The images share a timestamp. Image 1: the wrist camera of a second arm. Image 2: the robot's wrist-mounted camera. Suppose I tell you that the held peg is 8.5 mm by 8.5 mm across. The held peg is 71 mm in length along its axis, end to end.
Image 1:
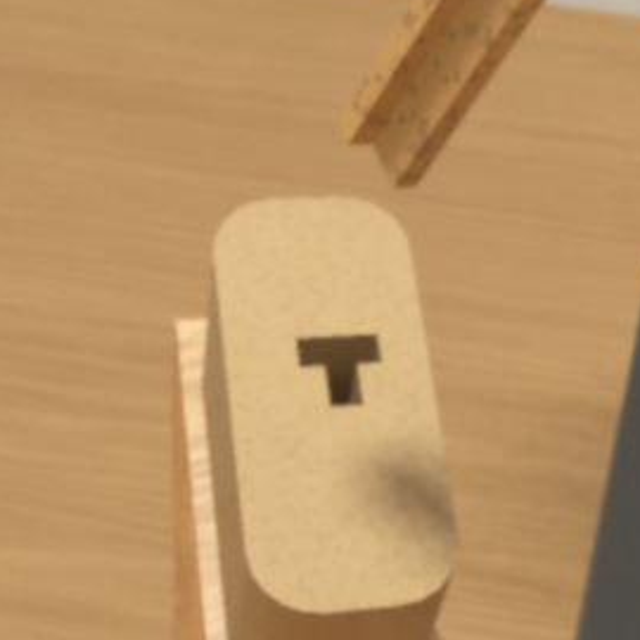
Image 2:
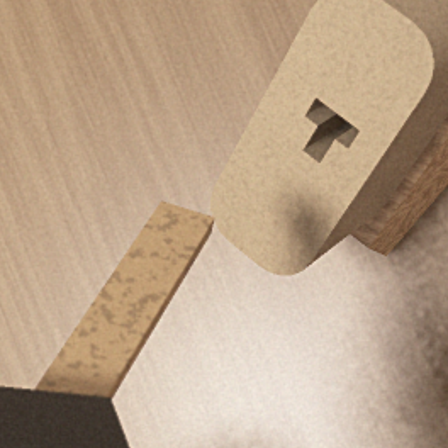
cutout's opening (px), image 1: (341, 370)
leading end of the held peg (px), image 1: (387, 156)
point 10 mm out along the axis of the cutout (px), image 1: (350, 324)
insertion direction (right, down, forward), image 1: [-0.25, 0.57, 0.79]
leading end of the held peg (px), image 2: (184, 230)
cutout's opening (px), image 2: (324, 135)
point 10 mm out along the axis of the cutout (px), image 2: (295, 154)
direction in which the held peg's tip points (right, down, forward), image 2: [0.42, -0.62, 0.66]
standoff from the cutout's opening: 43 mm
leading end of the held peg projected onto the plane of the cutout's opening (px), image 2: (321, 140)
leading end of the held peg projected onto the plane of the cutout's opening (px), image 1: (342, 377)

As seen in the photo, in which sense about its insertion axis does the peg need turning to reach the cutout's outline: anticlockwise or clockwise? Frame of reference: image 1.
clockwise

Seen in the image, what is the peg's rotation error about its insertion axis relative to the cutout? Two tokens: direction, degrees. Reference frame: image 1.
anticlockwise 14

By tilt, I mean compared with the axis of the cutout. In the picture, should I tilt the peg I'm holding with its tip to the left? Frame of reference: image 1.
No

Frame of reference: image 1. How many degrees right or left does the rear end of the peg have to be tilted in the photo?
15° left.

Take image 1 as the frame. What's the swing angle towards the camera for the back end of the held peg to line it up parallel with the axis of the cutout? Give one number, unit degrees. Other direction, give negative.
5

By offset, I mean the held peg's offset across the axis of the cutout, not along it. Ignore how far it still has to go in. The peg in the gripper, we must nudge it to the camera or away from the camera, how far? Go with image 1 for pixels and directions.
Away from the camera, 1 mm.
